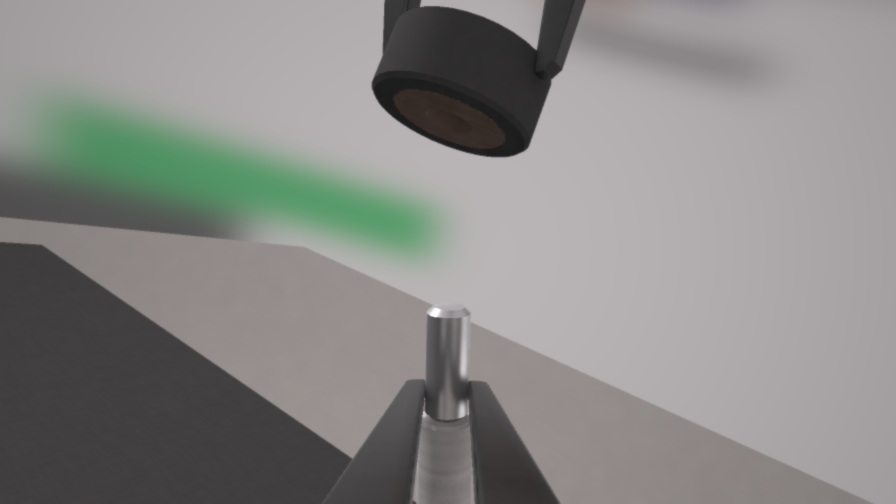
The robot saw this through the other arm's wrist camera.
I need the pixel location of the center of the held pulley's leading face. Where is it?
(448, 121)

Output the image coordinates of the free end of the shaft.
(448, 306)

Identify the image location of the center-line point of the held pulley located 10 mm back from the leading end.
(467, 74)

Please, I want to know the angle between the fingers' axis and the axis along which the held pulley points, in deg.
11

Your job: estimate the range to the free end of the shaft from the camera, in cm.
10.4 cm

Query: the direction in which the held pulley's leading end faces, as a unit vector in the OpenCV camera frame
[-0.34, 0.93, -0.14]

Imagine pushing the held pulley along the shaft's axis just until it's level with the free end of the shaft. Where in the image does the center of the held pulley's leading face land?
(444, 302)

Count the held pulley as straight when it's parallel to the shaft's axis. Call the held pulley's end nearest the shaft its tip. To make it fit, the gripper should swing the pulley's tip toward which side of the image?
Right

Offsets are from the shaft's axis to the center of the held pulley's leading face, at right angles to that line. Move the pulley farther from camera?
No

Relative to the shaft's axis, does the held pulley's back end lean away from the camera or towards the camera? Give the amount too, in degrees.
15° away

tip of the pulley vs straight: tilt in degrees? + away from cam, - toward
-15°
